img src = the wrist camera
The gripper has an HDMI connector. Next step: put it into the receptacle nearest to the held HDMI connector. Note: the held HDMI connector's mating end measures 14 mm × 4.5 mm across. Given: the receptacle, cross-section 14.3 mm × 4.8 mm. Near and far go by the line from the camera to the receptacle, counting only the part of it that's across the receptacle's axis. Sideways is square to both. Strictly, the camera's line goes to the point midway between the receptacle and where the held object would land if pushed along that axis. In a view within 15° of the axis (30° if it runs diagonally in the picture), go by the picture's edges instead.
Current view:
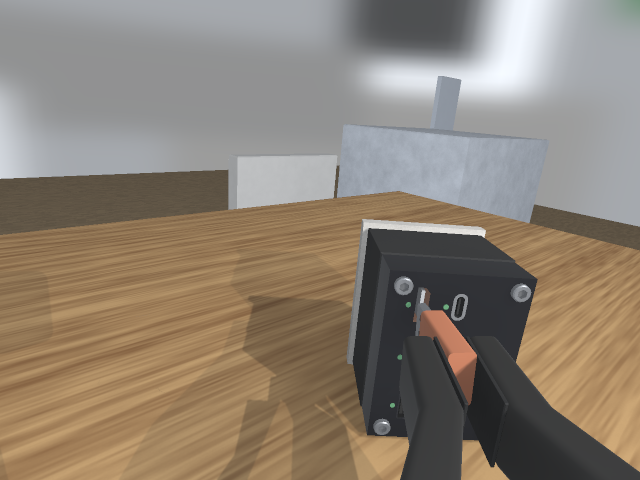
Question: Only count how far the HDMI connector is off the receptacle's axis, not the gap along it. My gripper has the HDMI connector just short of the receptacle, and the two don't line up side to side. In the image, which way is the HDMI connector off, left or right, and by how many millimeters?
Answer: Left, 2.6 mm
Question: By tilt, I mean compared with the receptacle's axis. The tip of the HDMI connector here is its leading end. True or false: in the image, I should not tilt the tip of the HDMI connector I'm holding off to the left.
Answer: True
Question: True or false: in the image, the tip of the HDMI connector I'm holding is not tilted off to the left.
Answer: False
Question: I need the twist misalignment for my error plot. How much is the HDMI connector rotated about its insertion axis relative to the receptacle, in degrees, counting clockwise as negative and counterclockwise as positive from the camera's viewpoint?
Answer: 4°
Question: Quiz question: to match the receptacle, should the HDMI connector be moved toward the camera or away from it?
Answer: Toward it
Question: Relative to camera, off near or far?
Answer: Far
